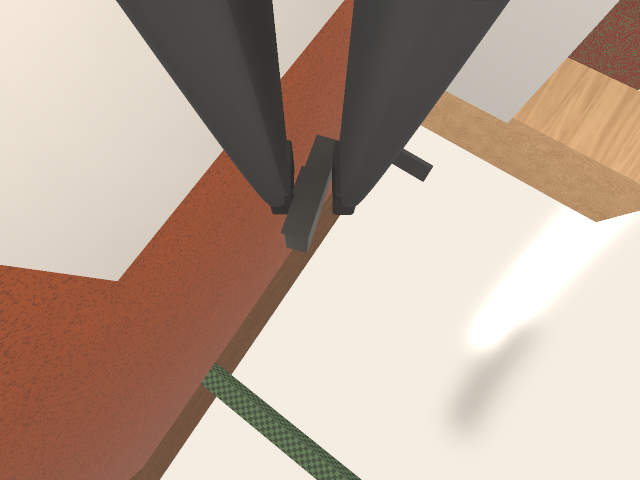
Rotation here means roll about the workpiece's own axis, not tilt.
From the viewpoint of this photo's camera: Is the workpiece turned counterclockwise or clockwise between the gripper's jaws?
Clockwise
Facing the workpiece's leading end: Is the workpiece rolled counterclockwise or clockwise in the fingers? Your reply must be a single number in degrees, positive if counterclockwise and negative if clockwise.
16.5
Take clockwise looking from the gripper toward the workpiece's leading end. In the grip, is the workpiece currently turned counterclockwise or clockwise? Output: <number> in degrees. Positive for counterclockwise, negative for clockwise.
-16.5
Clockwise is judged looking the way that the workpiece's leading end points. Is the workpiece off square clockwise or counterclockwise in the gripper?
Clockwise
